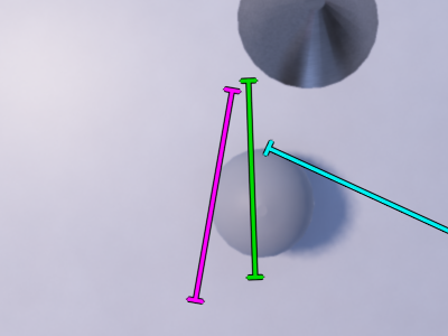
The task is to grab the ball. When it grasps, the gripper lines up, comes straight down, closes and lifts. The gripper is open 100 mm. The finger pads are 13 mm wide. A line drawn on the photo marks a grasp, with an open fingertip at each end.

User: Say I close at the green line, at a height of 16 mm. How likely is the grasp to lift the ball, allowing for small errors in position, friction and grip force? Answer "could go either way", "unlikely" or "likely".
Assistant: likely
